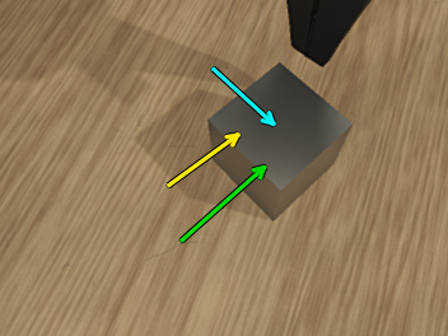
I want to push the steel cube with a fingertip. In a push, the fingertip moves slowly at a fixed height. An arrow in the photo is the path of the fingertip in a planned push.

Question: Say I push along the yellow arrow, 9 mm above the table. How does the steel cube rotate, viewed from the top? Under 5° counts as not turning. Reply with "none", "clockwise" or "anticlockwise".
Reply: clockwise
